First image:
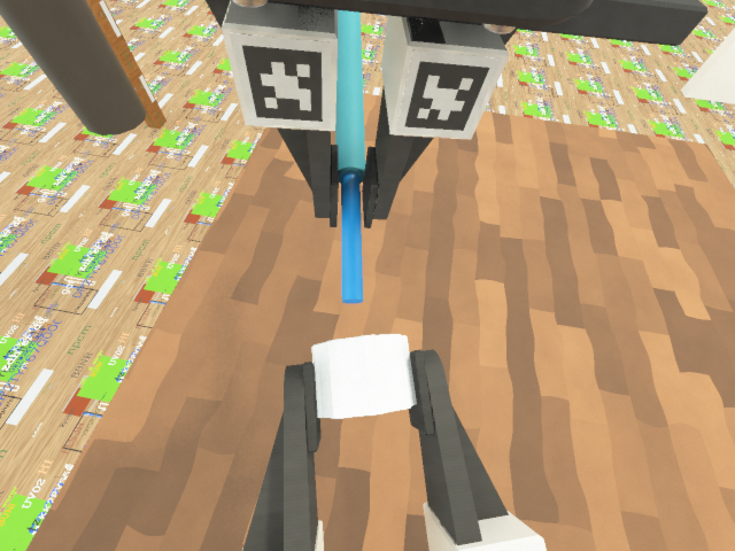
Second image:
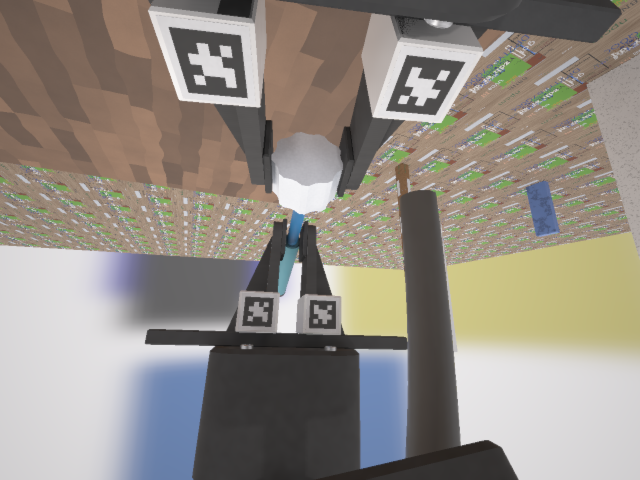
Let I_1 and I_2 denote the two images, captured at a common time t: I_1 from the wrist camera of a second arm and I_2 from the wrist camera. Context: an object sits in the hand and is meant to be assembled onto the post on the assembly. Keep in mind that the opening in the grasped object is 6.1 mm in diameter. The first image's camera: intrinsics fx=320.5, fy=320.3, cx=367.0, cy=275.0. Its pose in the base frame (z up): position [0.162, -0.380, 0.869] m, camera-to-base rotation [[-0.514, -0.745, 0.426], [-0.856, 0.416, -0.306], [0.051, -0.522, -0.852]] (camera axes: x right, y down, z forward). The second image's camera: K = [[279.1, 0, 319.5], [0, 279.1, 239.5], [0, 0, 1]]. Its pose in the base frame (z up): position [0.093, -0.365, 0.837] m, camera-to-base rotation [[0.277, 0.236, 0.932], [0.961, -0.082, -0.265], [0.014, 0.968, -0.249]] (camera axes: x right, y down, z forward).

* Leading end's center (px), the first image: (359, 341)
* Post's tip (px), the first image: (352, 301)
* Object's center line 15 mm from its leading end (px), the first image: (366, 406)
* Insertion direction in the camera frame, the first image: [-0.03, -0.95, 0.30]
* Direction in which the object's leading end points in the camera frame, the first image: [-0.11, -0.95, 0.29]
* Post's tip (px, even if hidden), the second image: (303, 196)
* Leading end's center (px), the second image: (304, 188)
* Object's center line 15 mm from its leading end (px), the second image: (307, 159)
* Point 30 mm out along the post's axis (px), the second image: (317, 140)
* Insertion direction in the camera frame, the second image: [-0.20, 0.47, 0.86]
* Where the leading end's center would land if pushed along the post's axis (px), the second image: (300, 205)
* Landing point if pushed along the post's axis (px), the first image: (358, 297)

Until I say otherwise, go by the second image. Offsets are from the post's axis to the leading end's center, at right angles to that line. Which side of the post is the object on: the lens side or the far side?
the lens side

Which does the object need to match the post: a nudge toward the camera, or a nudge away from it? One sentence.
It needs a nudge away from the camera.

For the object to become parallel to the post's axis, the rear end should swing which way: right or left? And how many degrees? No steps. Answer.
Right, 4.5°

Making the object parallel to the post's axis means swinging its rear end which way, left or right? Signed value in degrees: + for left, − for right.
-4.5

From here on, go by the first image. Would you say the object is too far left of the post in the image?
No
